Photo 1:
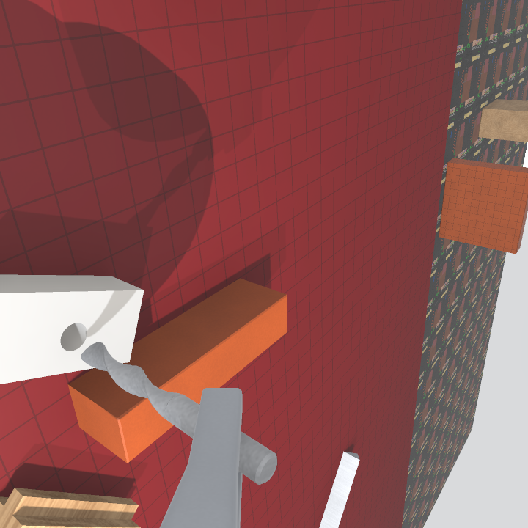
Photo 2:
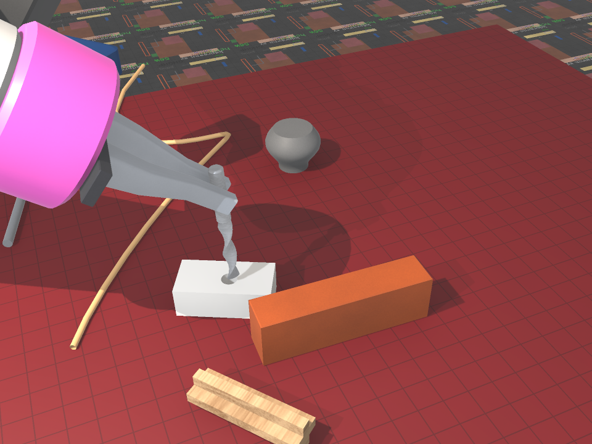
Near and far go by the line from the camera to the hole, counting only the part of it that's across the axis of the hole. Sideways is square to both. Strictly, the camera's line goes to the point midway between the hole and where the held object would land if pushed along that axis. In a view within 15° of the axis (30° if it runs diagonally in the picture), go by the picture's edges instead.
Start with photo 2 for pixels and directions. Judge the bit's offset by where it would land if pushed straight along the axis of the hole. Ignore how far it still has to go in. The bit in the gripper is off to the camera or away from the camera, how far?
To the camera, 4 mm.
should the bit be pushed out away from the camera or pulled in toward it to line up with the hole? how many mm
pushed out away from the camera, 4 mm
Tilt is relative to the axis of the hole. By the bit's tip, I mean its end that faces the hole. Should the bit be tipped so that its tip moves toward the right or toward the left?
Its tip should move toward the left.
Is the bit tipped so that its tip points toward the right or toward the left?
Its tip points toward the right.
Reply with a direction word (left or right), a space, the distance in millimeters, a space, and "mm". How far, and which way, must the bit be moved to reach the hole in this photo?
left 3 mm
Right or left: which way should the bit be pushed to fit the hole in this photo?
It should be pushed to the left.
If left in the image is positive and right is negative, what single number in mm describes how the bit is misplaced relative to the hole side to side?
-3 mm
